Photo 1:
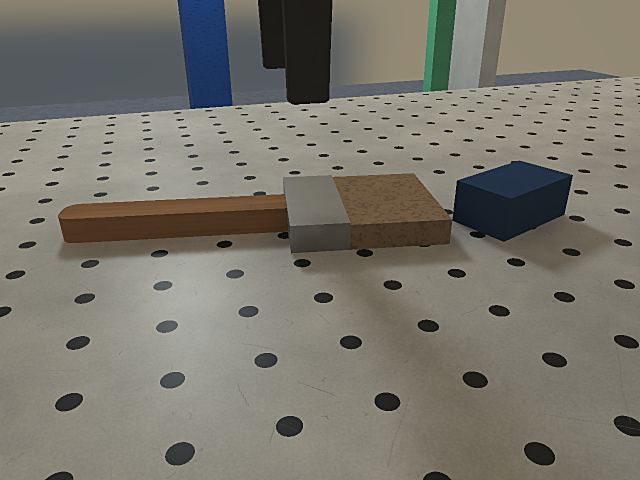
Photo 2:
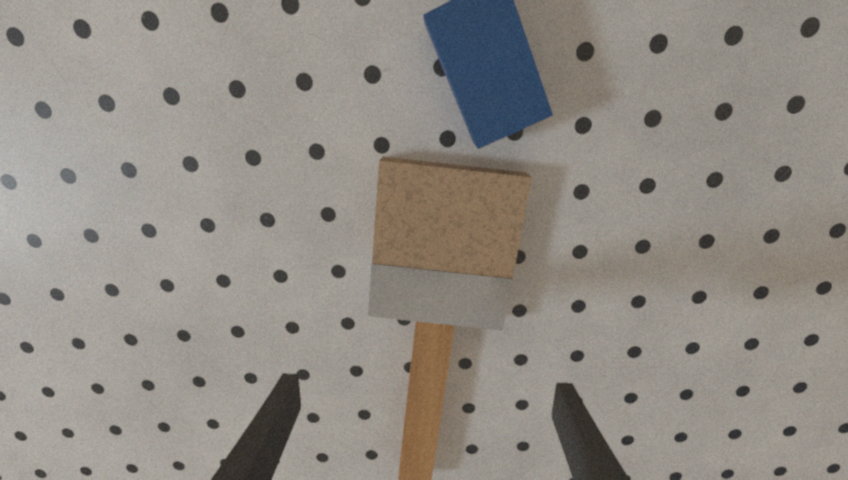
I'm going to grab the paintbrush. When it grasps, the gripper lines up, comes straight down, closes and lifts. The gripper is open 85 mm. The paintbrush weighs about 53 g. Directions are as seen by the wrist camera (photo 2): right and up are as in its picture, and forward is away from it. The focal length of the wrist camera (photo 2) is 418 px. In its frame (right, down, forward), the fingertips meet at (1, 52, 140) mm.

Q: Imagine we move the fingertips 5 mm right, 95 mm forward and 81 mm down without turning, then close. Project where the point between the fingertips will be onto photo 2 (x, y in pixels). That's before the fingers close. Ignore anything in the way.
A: (434, 476)

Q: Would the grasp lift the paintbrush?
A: Yes.

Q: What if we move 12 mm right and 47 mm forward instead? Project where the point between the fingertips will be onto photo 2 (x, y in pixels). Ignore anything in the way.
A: (451, 355)

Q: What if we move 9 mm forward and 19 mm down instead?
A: (426, 439)

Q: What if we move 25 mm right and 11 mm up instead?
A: (500, 360)

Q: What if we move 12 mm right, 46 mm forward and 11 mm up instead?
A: (452, 330)

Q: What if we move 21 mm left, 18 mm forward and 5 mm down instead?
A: (371, 388)

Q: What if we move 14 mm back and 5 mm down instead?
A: (426, 428)

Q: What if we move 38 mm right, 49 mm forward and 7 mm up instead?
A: (508, 339)
